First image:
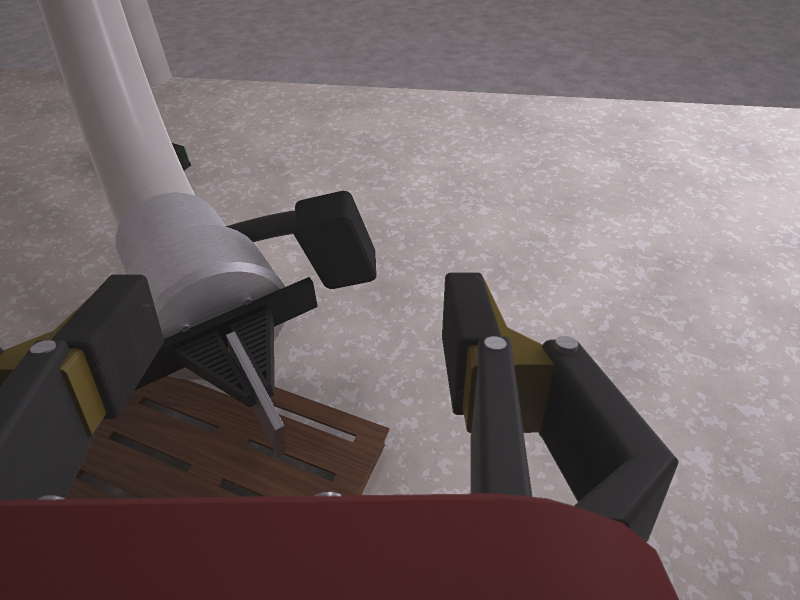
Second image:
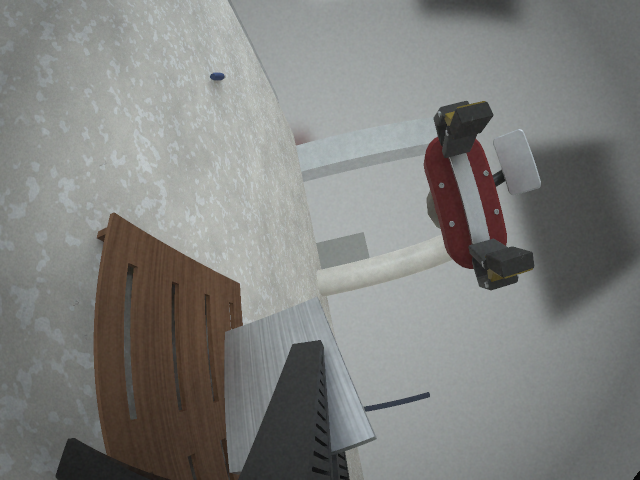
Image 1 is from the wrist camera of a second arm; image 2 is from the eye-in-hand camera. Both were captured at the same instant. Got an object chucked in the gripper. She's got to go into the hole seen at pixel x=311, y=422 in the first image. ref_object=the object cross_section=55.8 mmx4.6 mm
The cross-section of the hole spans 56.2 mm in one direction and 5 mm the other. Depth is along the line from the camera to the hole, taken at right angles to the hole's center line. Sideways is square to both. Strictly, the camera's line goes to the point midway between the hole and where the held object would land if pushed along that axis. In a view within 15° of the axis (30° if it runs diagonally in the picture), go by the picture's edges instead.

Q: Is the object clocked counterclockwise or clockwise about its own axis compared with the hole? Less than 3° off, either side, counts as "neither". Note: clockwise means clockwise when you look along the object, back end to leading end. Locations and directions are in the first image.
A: Clockwise
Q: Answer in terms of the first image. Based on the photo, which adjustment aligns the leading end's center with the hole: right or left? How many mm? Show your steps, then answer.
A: Leading end at (258, 410), hole at (311, 422)
Gap along the axis ≈ 28.3 mm
Pushed straight in, it lands at (268, 437)
Its miss has a component of 45.7 px left
Scale that way ≈ 1.78 px/mm
Offset = 45.7 / 1.78 = 25.7 mm
=> Right, 25.7 mm
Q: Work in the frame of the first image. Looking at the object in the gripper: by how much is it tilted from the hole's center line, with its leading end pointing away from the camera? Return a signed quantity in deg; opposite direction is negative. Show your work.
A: If it were straight, the object would be seen about 36° from end-on
It's seen about 22° from end-on
Its back end leans 36 - 22 = 14° towards the camera, so its leading end points away from the camera
=> +14
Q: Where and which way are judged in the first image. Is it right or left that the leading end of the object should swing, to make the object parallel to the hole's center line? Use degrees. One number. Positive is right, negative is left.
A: +6
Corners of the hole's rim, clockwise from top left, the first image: (273, 403), (356, 434), (353, 442), (268, 410)
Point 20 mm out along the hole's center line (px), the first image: (307, 403)
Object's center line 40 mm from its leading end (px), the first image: (253, 378)
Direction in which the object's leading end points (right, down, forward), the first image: [-0.16, 0.55, 0.82]
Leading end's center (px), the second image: (227, 395)
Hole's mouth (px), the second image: (129, 341)
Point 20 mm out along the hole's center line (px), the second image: (168, 341)
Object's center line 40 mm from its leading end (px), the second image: (341, 357)
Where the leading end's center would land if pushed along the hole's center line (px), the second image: (167, 390)
